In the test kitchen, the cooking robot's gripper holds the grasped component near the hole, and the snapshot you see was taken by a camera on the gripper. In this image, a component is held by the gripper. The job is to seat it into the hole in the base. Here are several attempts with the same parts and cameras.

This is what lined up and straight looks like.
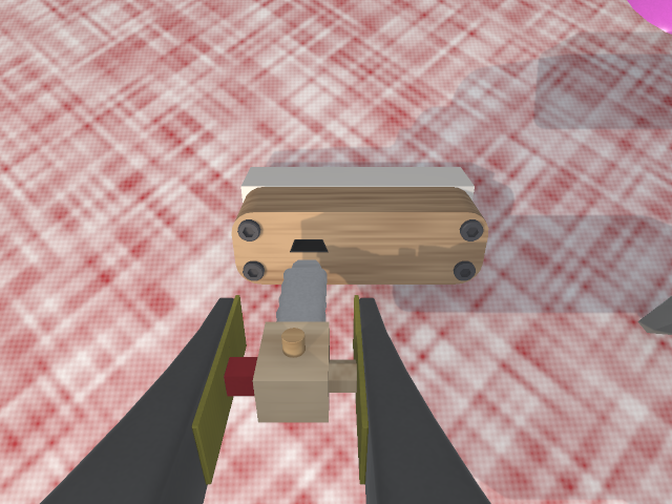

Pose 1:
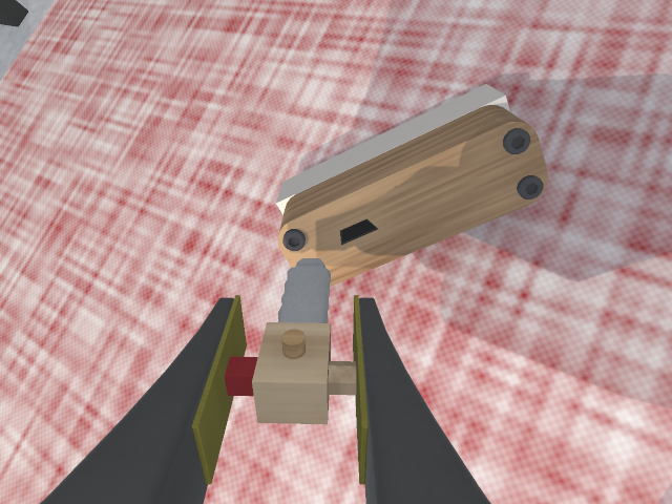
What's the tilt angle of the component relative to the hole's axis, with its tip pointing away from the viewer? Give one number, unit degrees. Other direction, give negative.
-1
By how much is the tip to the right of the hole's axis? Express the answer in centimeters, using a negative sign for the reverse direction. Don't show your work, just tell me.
-1.28
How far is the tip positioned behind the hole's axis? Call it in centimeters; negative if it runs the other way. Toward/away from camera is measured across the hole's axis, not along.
+0.62

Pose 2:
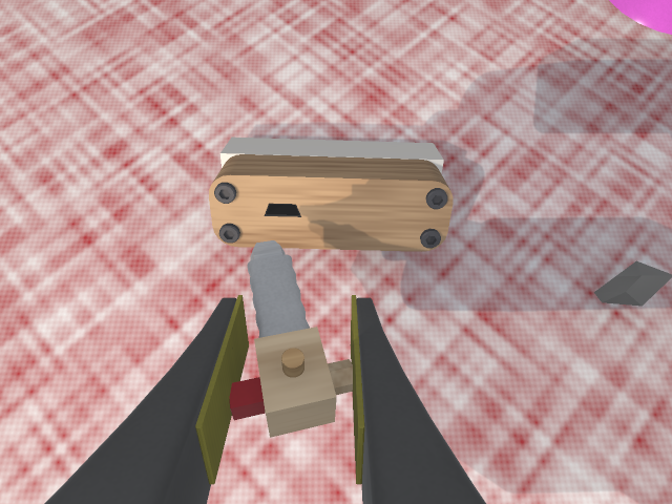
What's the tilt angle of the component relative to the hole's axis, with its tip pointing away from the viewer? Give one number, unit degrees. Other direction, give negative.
-11
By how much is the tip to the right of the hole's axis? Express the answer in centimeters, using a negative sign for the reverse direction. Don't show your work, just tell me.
-0.23

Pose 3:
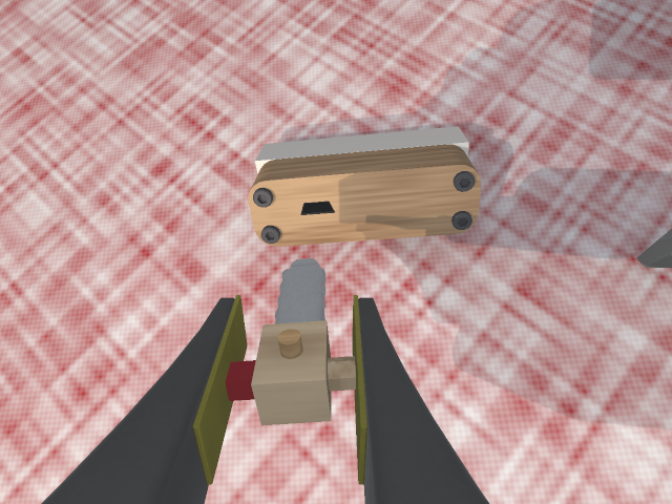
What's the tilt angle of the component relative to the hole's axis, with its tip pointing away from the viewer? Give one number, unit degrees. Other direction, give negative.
+2
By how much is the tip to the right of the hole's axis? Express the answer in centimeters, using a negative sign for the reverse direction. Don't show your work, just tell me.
-0.08
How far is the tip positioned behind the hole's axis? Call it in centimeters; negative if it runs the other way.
+0.25

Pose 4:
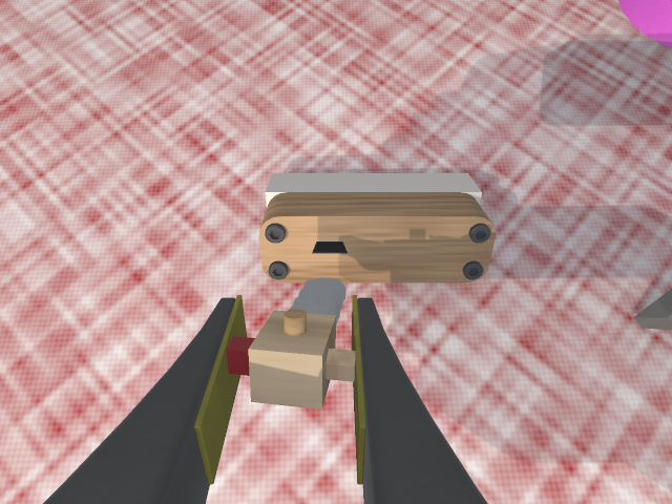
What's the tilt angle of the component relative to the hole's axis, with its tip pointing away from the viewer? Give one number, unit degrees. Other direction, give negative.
+12
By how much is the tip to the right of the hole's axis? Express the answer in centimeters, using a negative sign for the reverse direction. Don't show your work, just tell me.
+0.01
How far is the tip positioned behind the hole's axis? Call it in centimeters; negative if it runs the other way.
-0.03

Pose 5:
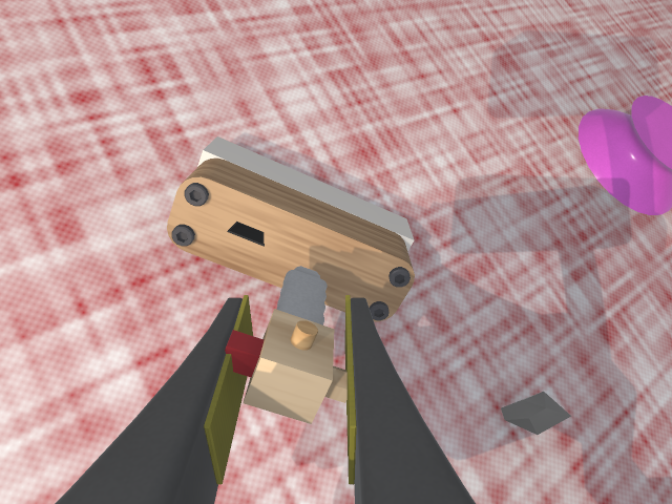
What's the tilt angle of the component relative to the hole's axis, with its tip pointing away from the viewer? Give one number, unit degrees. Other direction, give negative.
+3
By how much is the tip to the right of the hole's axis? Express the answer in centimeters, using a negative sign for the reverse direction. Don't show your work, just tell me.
+1.93
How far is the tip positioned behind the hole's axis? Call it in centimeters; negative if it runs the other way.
+0.19

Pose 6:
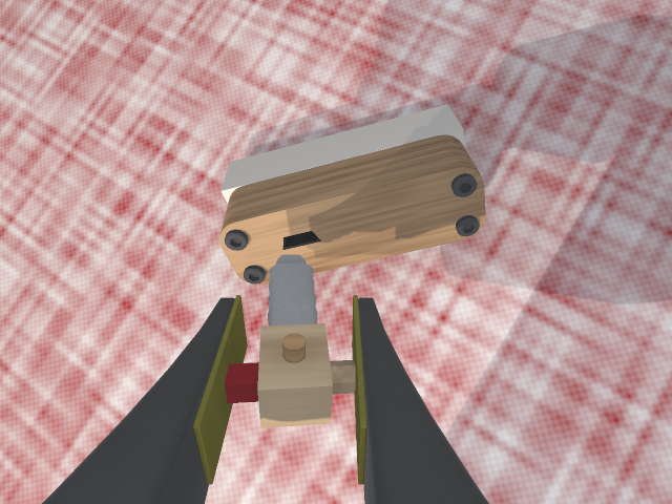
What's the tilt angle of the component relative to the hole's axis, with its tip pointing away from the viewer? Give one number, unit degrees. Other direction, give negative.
+6
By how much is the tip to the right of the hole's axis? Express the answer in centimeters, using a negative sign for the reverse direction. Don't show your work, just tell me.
-0.24
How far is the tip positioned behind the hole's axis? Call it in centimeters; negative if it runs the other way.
+0.09

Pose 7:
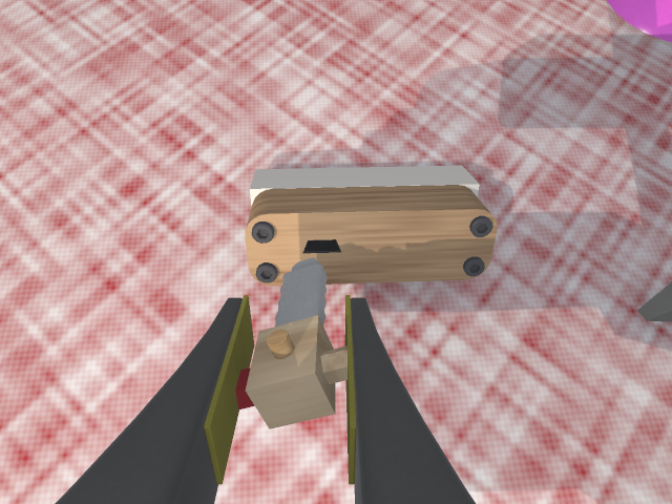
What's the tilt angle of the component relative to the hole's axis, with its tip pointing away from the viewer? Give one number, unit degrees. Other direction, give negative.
0
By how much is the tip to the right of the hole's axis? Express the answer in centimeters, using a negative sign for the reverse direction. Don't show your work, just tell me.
-0.46
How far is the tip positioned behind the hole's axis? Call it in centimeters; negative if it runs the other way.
-0.05
